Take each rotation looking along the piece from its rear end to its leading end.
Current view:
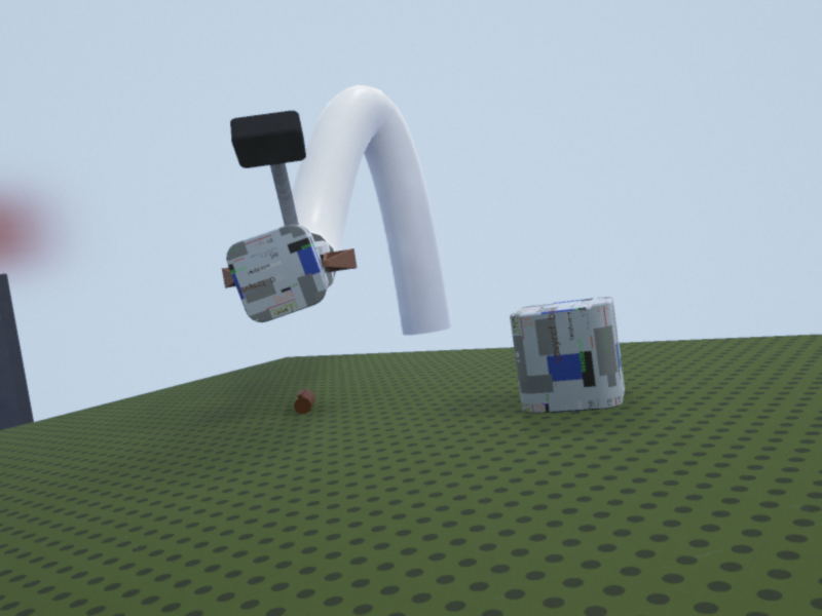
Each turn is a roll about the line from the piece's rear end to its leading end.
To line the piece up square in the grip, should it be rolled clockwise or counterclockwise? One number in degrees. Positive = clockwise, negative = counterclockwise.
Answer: -11

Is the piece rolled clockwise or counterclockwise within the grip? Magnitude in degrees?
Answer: 11 degrees clockwise
